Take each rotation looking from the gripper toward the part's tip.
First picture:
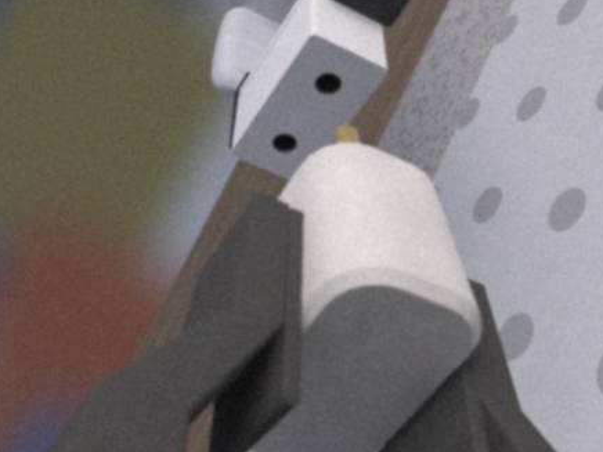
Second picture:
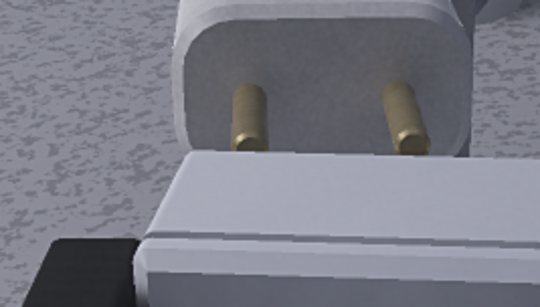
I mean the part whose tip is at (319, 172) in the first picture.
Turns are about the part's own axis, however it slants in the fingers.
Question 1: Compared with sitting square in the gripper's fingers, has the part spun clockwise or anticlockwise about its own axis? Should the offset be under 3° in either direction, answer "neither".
neither

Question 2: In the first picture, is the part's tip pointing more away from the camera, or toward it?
away
